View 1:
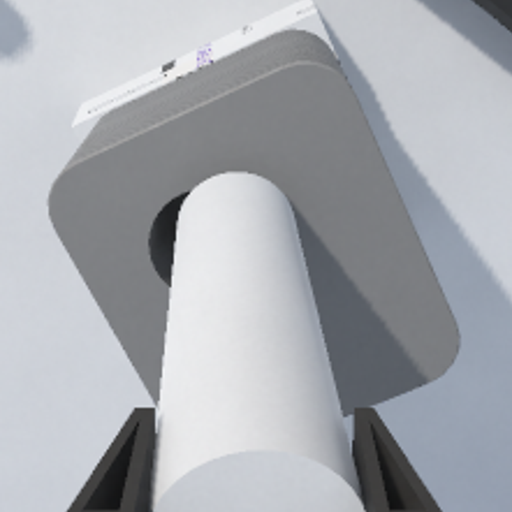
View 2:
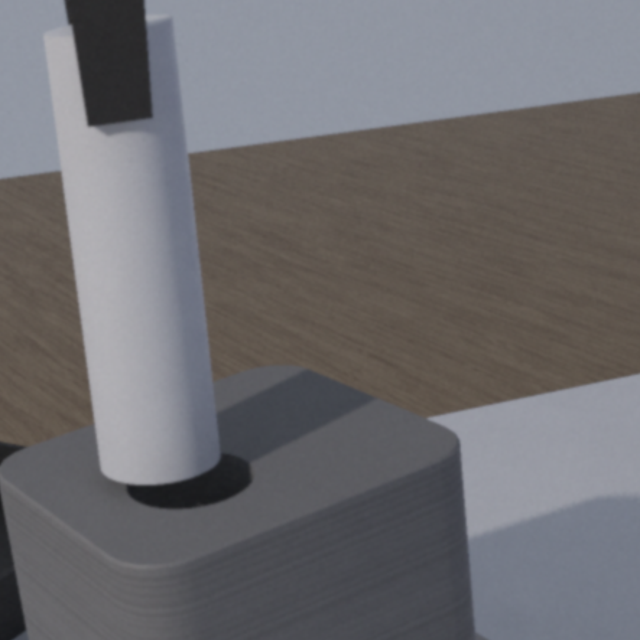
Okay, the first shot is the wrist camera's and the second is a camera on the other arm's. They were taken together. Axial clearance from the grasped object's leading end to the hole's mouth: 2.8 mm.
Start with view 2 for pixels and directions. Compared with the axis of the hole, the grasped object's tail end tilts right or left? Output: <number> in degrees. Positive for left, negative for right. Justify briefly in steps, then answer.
Leading end at (160, 460)
50 mm back along its center line: (133, 239)
If it were straight, that would be at (127, 243)
The difference has a component of 6.6 px right
At about 4.81 px/mm, that's 6.6 / 4.81 = 1.4 mm
Its tail end leans asin(1.4 / 50) = 2° that way, so its leading end points left
Answer: -2

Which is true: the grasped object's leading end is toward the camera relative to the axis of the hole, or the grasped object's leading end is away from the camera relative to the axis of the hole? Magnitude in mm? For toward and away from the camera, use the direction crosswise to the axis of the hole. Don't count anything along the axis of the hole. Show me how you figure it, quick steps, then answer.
View 2: leading end at (160, 460), hole at (190, 479)
View 1: leading end at (236, 227), hole at (209, 245)
Let g be the gap along the axis, d the offset away from view 2's camera, and s the offset to the right in view 2
s ≈ -5.8 mm
In view 2 it looks 5.0 mm out along the axis: 0.9 g + 0.43 d = 5.0
In view 1 it looks 5.3 mm across the axis (right is positive): 1.0 d + 0.09 s = 5.3
Solving: g = 2.8 mm, d = 5.8 mm
Answer: Away, 5.8 mm

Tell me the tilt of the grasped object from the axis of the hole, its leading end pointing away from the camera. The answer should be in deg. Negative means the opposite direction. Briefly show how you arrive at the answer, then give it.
If it were straight, the grasped object would be seen about 66° from end-on
It's seen about 68° from end-on
Its tail end leans 68 - 66 = 2° away from the camera, so its leading end points toward the camera
Answer: -2

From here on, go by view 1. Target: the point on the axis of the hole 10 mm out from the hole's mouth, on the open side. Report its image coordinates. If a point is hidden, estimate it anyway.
(207, 263)

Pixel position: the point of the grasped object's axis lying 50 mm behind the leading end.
(244, 344)

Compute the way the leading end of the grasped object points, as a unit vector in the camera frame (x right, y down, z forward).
[-0.05, -0.32, 0.95]

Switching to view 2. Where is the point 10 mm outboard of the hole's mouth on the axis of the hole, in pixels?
(184, 437)

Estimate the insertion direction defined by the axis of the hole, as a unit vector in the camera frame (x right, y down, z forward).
[0.16, 0.93, 0.34]

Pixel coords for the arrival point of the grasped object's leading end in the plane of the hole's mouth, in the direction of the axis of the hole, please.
(162, 472)

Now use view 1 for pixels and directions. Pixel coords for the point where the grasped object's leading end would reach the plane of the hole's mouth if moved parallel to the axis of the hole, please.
(236, 223)
